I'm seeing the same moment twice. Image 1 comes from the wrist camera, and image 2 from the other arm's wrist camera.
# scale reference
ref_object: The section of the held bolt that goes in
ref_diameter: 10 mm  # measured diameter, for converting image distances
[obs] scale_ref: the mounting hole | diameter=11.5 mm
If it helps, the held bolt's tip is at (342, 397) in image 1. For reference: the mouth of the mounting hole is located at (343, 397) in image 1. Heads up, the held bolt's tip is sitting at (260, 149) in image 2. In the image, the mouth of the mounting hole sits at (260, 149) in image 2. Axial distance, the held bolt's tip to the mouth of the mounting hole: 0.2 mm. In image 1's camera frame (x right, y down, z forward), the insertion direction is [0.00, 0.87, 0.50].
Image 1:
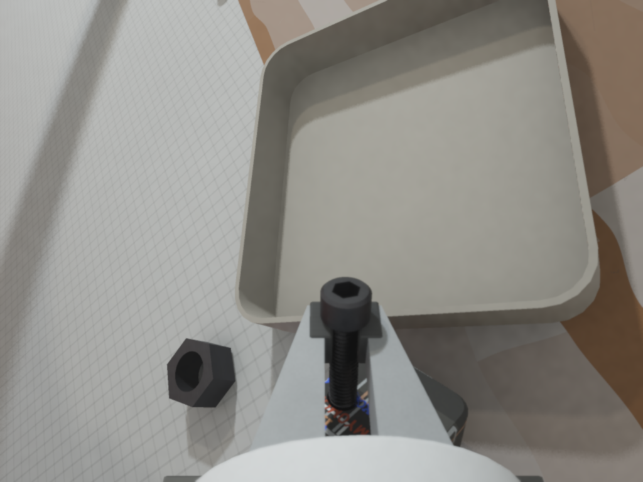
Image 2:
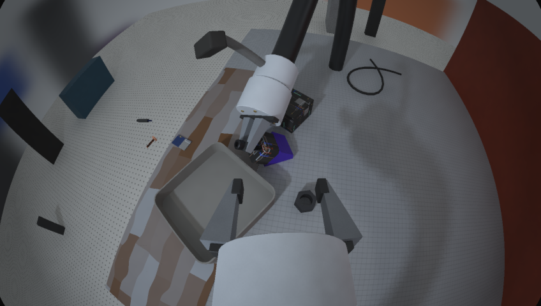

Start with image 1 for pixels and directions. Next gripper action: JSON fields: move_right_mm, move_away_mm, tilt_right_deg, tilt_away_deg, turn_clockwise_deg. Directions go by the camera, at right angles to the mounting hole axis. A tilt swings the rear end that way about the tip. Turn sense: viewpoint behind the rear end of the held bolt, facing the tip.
{"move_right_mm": 0.1, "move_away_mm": 0.1, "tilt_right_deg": 0, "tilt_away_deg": 0, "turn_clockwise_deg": 0}
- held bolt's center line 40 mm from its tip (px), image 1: (345, 306)
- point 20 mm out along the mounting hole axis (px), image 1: (344, 355)
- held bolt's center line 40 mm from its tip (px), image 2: (240, 144)
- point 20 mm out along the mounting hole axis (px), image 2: (250, 147)
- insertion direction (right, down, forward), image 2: [0.72, 0.14, 0.68]
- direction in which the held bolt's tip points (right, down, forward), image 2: [0.72, 0.14, 0.68]
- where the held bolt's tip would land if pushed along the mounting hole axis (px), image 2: (260, 149)
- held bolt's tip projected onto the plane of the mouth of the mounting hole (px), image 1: (342, 397)
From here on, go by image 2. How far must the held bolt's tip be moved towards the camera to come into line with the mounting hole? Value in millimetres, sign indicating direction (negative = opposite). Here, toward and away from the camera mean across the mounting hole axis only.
0
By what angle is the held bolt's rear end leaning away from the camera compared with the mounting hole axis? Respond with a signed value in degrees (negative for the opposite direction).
0
